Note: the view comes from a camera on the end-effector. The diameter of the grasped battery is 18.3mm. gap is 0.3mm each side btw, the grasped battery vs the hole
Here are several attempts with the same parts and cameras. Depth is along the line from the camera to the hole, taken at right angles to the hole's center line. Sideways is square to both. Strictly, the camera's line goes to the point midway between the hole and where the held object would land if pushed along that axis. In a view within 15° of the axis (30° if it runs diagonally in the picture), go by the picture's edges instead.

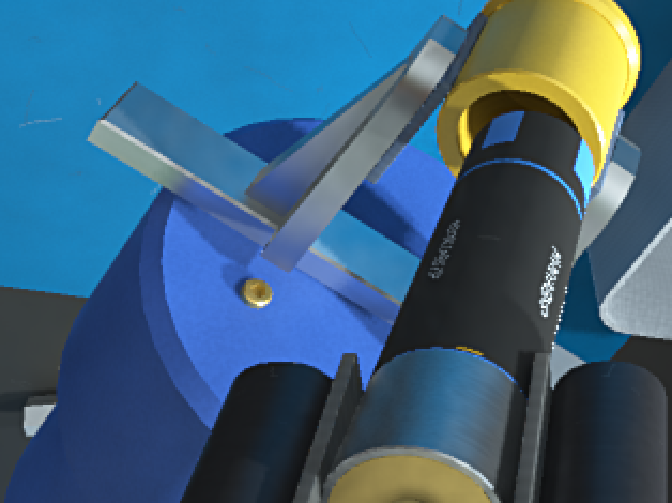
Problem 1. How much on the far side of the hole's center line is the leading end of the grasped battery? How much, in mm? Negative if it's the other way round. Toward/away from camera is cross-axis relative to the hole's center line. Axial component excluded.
0.2

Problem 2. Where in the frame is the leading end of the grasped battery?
[531, 165]

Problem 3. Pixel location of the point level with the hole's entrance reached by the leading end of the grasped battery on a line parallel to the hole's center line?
[536, 151]

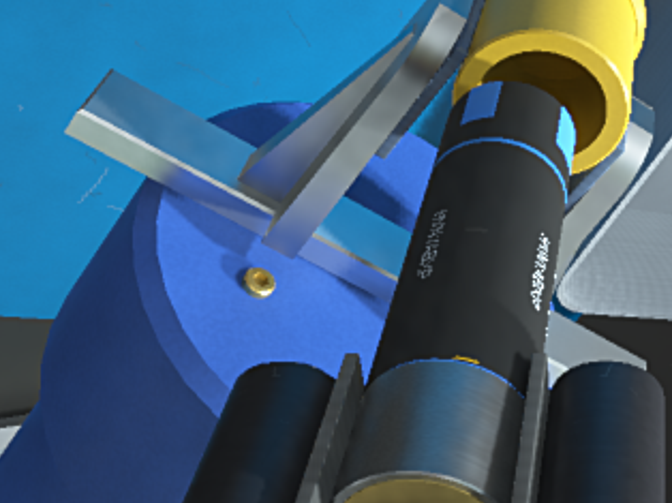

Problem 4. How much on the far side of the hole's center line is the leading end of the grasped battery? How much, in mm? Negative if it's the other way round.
4.1

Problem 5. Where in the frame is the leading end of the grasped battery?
[511, 132]

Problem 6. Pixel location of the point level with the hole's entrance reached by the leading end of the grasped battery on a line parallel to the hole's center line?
[512, 125]

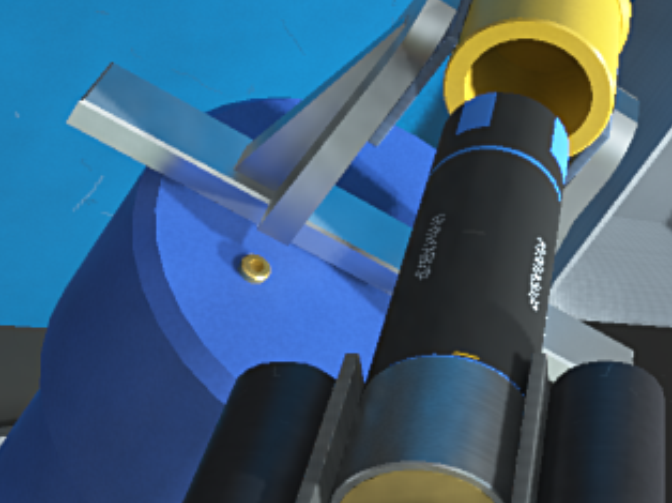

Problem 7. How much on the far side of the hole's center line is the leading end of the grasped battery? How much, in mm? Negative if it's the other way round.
4.3

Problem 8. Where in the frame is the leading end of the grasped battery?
[505, 145]

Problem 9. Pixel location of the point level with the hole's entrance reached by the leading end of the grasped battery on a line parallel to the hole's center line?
[511, 116]

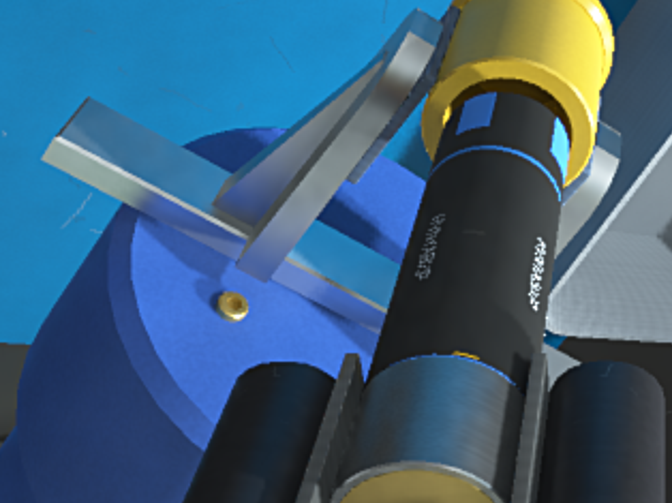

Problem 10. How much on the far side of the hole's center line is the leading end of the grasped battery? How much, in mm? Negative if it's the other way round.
0.0

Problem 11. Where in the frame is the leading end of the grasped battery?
[505, 145]

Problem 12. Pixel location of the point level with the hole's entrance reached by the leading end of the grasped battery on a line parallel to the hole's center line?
[507, 133]

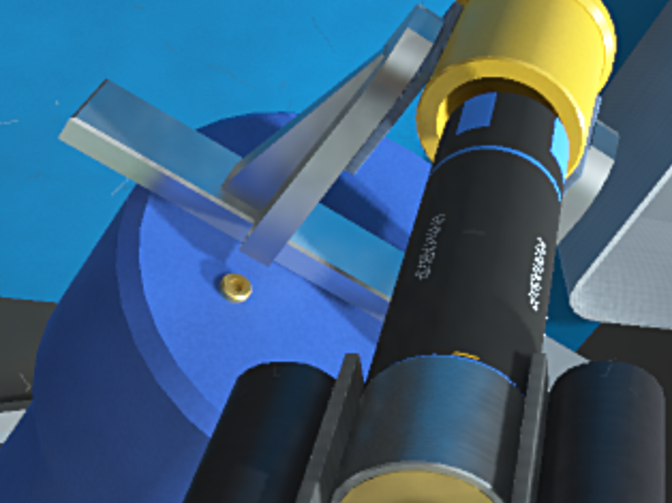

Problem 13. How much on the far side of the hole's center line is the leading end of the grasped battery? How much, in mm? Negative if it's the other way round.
-1.5

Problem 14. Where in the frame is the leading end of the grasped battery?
[505, 145]

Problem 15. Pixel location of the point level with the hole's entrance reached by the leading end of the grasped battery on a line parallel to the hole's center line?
[511, 125]

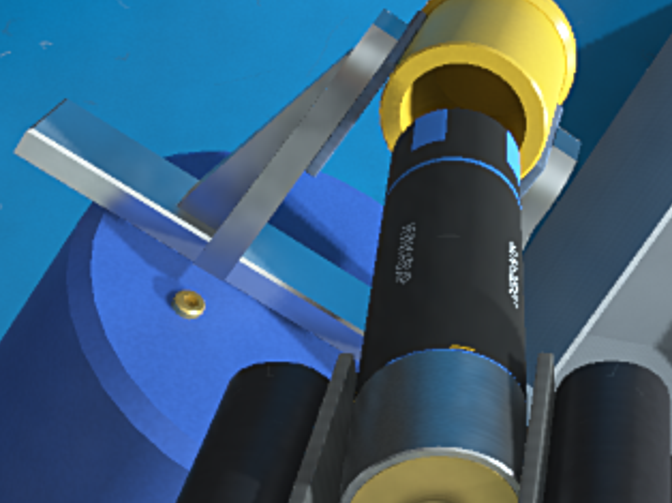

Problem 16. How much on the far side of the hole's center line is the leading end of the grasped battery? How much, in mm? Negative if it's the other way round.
2.7

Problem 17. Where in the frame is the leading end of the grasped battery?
[455, 162]

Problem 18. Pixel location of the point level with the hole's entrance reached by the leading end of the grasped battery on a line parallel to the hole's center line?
[465, 139]

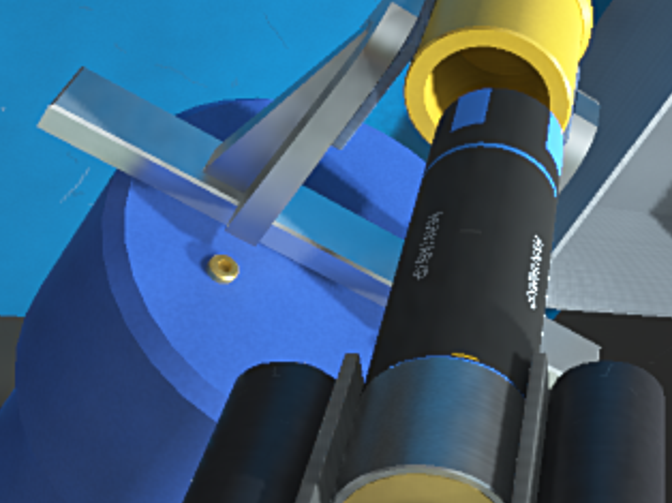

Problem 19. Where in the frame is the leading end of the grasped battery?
[499, 140]

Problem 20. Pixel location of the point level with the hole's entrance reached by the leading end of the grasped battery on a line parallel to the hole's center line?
[508, 100]

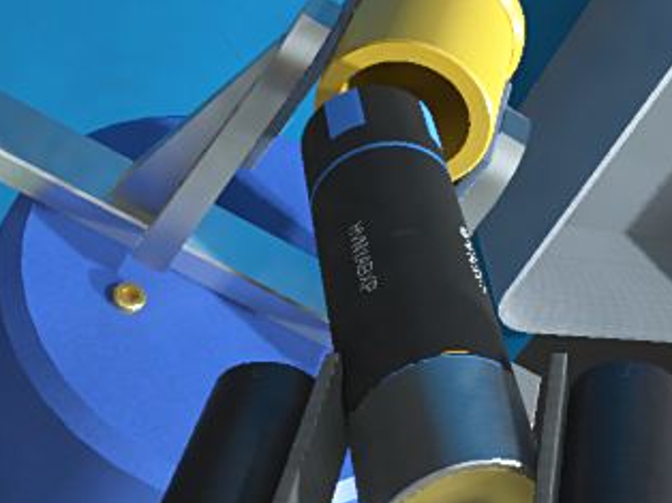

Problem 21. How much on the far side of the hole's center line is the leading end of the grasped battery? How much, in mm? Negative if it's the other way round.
3.1

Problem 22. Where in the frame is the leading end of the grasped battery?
[368, 138]

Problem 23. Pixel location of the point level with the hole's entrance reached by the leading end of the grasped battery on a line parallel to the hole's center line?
[373, 126]
